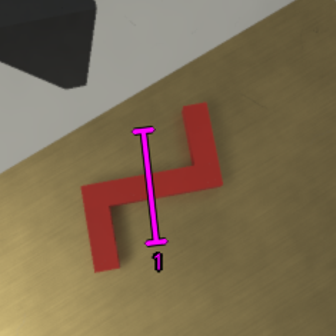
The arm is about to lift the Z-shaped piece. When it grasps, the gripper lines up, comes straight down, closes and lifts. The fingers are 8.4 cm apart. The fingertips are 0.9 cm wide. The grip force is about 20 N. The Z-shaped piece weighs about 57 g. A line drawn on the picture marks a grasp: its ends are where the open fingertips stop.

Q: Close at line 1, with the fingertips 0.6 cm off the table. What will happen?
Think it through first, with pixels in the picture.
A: Open fingertips: (143, 130) and (156, 242)
Way in: clear.
The fingers overlap it by 1.2 cm from their tips.
Width at the pads: 1.7 cm
Once gripped, the pads press on it head-on.
Weight: about 57 g
Center of mass: (151, 186), 0.1 cm horizontally from the middle of where it's gripped
The pads can hold that.
Answer: It's held firmly, and lifts cleanly.
